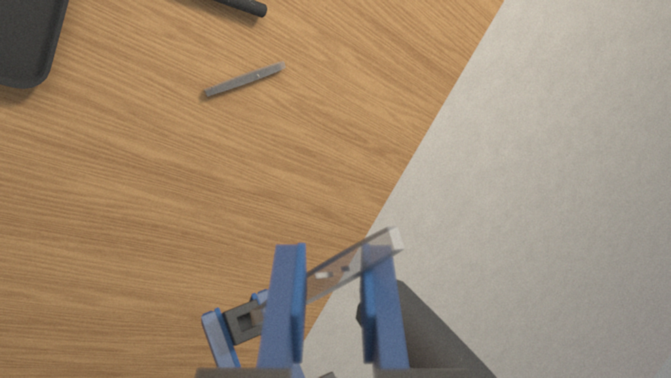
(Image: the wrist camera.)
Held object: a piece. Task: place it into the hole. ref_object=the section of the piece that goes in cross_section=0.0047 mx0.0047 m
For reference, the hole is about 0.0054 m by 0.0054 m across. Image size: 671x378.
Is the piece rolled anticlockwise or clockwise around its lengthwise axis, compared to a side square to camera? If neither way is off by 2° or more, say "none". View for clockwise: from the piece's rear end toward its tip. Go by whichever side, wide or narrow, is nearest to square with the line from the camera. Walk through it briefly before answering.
Across its tip, its midline runs from (256, 310) to (259, 325)
Square to the camera, that would run from (254, 310) to (261, 324)
So it's rolled about 19° clockwise
Final answer: Clockwise
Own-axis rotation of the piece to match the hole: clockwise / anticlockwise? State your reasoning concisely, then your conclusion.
Across its tip, its midline runs from (256, 310) to (259, 325)
Matched to the hole, that would run from (254, 310) to (260, 324)
So it's rolled about 12° clockwise
Final answer: Anticlockwise
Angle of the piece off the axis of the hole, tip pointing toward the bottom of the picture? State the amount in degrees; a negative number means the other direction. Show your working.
Tip at (257, 317)
50 mm back along its center line: (348, 265)
If it were straight, that would be at (290, 305)
The difference has a component of 43.8 px toward the top of the picture
At about 4.34 px/mm, that's 43.8 / 4.34 = 10.1 mm
Its rear end leans asin(10.1 / 50) = 12° that way, so its tip points toward the bottom of the picture
Final answer: 12
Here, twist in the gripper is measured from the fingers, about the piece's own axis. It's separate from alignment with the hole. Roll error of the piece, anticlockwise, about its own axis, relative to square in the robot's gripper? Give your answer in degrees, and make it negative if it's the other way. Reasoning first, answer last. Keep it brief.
Across its tip, its midline runs from (256, 310) to (259, 325)
Square in the fingers, that would run from (258, 310) to (257, 324)
So it's rolled about 18° anticlockwise
Final answer: 18
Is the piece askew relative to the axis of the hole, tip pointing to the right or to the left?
Left
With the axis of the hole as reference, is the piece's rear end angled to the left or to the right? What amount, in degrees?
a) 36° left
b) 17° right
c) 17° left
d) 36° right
b
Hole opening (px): (246, 321)
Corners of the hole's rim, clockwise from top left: (237, 317), (250, 311), (255, 325), (242, 331)
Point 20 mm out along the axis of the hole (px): (254, 318)
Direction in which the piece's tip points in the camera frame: [-0.55, 0.44, 0.71]
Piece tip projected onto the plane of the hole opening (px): (246, 321)
